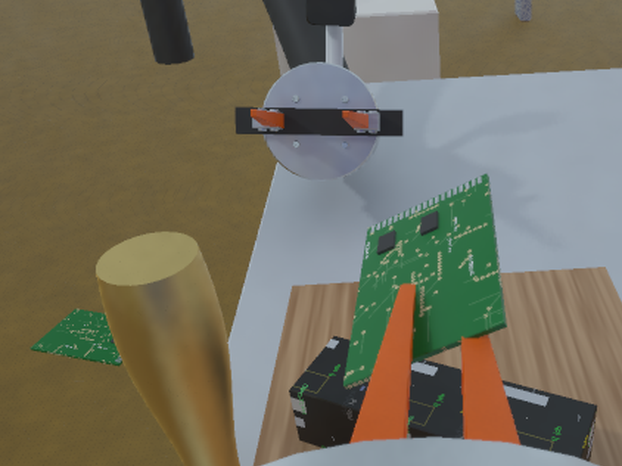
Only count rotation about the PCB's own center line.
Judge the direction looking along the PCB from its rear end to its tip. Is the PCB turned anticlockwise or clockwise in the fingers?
Anticlockwise
